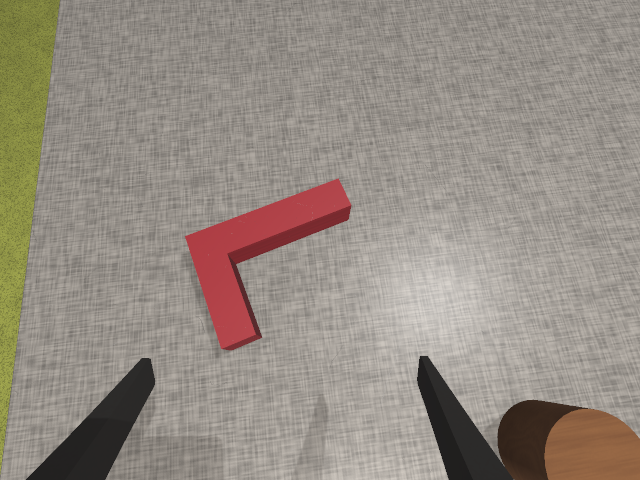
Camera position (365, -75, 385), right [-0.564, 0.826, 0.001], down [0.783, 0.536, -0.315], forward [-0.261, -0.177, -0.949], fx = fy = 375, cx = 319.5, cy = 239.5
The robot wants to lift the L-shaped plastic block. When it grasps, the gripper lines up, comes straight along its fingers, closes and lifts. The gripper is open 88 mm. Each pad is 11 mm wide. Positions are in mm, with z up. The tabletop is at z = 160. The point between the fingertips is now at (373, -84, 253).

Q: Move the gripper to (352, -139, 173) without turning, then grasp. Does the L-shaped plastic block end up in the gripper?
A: Yes
